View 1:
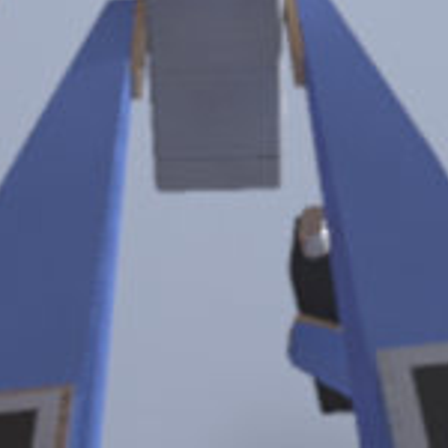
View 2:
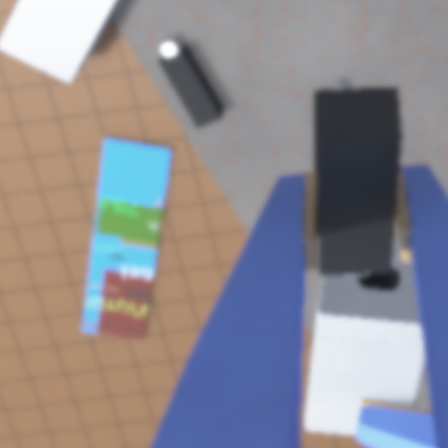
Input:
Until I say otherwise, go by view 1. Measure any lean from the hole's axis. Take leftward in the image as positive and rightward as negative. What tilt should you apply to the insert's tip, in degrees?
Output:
-10°
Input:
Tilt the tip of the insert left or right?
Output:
Right
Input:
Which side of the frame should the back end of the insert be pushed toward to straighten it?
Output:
Left
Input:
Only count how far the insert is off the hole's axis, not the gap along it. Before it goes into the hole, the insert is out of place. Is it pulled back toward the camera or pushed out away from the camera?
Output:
Pushed out
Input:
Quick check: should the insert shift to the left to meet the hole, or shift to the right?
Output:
It should shift to the left.
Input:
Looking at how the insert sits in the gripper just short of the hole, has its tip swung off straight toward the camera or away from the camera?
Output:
Its tip has swung 3° toward the camera.
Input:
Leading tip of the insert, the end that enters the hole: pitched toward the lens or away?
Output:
Toward the lens
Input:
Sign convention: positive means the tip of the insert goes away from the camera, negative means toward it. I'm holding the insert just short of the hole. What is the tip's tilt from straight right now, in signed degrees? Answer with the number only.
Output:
-3
